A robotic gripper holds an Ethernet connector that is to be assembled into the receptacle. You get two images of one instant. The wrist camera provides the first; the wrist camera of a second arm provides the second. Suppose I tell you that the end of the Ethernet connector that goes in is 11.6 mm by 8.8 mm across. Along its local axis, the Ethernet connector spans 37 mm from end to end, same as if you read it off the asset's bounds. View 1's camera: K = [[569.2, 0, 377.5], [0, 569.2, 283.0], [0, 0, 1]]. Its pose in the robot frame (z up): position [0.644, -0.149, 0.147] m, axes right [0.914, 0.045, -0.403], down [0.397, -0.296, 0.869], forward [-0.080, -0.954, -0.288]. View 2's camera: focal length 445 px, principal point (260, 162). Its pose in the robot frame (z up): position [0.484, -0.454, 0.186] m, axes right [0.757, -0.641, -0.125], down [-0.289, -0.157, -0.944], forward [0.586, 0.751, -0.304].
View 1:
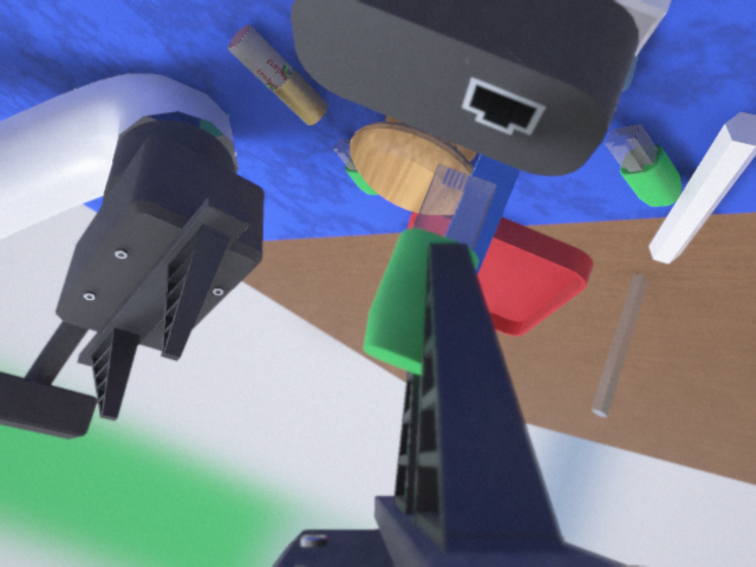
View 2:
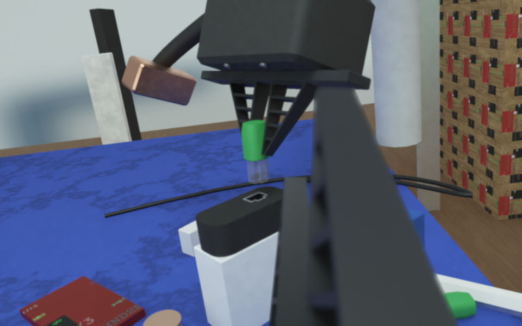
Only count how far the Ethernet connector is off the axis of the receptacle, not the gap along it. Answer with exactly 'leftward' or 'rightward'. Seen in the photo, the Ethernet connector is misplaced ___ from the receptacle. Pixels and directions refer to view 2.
rightward
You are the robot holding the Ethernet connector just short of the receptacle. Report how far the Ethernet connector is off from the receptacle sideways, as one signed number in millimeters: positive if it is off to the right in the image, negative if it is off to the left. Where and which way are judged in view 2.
+3.8 mm
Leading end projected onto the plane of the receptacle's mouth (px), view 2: (261, 200)
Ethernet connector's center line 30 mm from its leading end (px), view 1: (411, 322)
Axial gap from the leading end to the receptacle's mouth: 13.0 mm
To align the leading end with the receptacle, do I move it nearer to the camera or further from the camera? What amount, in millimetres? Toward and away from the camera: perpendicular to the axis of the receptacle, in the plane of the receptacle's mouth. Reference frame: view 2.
Further, 6.6 mm
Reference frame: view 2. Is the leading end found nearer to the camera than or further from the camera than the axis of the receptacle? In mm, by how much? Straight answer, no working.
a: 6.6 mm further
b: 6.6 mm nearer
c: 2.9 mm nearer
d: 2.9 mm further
b
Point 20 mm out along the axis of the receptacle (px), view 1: (463, 195)
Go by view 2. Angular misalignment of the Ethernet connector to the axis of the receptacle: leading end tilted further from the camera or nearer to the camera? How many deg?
Nearer, 1.5°
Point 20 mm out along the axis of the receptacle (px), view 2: (251, 168)
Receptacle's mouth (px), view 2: (255, 197)
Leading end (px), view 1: (464, 181)
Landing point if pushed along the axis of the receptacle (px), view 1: (487, 127)
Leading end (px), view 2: (259, 180)
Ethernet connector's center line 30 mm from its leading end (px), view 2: (254, 134)
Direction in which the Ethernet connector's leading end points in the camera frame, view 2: [0.09, 0.96, 0.28]
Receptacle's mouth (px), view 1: (502, 107)
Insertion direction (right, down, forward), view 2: [0.13, 0.94, 0.30]
